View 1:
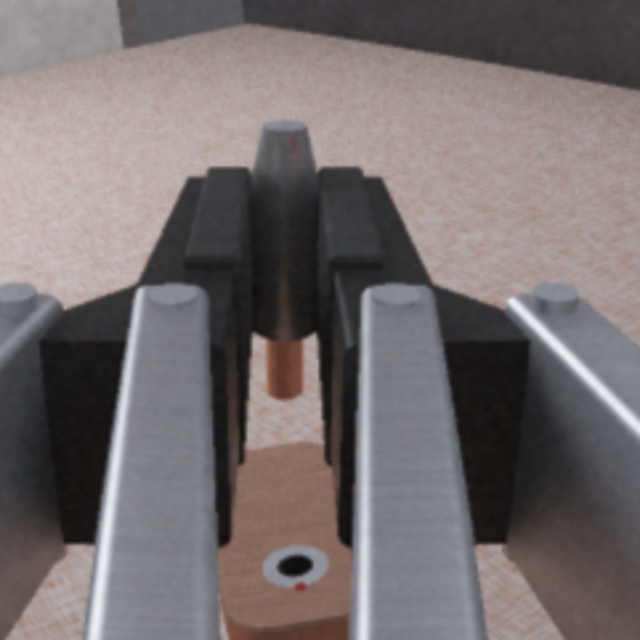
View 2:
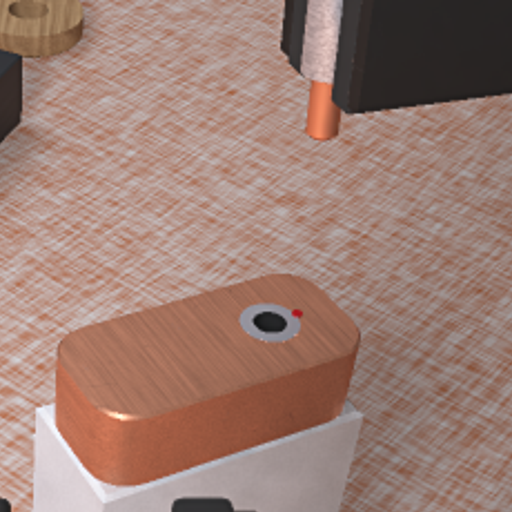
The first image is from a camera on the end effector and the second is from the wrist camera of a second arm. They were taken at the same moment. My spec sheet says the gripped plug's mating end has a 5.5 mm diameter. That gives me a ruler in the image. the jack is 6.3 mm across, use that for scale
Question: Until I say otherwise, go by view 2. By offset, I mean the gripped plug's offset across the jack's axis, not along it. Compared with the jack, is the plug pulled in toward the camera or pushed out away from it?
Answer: Pushed out
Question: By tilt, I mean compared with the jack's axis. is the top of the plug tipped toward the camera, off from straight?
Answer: no
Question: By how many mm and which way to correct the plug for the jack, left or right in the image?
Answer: 2.7 mm left
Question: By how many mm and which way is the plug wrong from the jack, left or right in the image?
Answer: 2.7 mm right
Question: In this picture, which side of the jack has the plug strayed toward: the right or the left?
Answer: It has strayed toward the right.
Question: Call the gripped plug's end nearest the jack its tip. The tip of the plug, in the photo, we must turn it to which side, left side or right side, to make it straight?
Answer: left
